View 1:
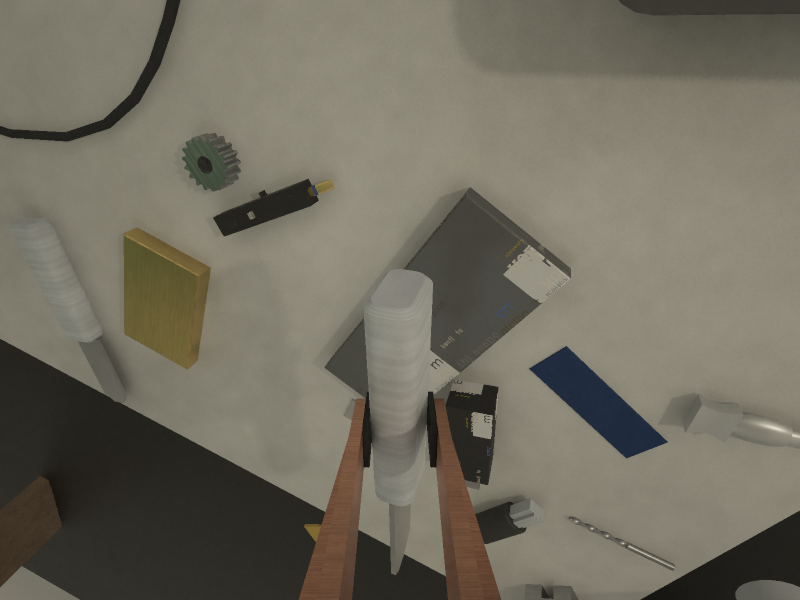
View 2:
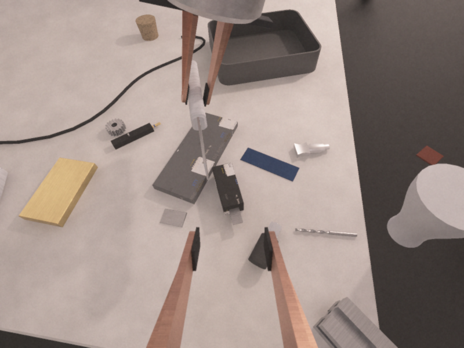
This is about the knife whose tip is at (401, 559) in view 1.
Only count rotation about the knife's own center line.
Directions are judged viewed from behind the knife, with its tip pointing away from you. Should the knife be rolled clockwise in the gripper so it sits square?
no
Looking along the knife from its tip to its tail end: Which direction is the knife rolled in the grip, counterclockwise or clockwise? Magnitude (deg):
18 degrees counterclockwise
